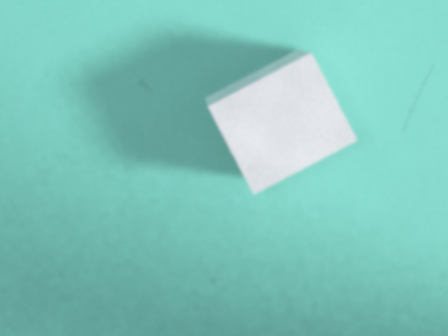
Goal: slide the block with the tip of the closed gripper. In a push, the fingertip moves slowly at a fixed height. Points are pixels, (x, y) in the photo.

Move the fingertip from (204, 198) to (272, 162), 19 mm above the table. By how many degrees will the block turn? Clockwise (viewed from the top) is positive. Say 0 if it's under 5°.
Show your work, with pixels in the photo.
In the photo, it goes mostly right.
The center of mass is at (277, 118).
The push's line passes below the center of mass.
Pushing right, below the center of mass, turns it counterclockwise.
Answer: -14
